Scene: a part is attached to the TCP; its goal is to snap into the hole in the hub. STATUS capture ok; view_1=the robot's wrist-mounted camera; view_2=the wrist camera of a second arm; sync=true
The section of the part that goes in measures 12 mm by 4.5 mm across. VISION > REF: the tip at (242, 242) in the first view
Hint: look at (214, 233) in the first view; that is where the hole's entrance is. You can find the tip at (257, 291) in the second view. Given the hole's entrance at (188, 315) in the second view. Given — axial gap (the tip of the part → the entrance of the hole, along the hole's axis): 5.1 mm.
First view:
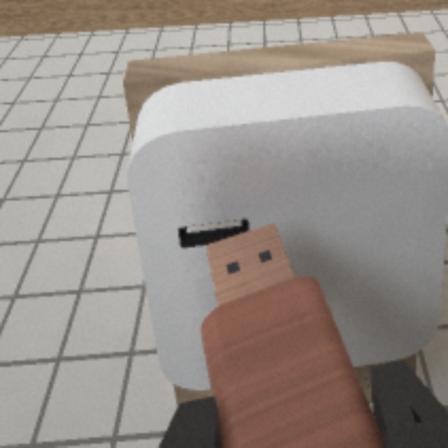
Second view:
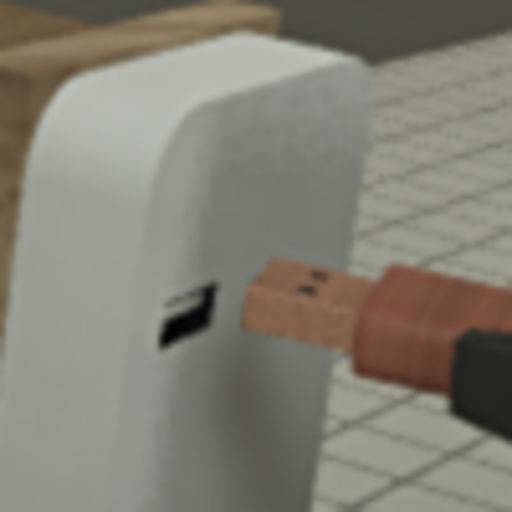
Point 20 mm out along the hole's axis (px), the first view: (214, 349)
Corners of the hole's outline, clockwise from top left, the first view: (177, 227), (248, 218), (250, 239), (180, 248)
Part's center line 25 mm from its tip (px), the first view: (289, 402)
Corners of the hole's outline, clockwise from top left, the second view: (164, 303), (217, 280), (211, 327), (157, 352)
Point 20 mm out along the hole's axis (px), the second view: (367, 364)
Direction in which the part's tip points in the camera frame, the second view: [-0.96, -0.21, 0.17]
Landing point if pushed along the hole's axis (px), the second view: (212, 279)
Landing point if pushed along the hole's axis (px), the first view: (240, 217)
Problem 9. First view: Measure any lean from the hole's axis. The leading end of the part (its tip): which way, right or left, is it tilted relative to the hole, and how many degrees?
Left, 12°
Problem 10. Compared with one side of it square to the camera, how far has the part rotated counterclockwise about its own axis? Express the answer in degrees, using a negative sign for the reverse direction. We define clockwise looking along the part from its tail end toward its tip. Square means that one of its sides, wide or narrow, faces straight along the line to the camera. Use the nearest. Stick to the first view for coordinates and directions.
-6
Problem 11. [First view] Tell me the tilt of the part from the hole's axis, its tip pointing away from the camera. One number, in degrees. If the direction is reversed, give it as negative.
-1
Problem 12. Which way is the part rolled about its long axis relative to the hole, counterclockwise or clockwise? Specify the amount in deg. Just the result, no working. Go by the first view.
Counterclockwise, 2°
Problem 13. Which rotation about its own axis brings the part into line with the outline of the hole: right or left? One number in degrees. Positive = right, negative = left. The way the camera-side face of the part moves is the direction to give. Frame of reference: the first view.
2
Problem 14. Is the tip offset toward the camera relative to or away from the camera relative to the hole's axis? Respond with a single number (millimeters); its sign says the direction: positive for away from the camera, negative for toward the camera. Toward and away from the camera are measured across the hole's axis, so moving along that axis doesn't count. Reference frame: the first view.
-3
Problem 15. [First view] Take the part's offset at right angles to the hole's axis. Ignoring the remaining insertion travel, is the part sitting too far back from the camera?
No.
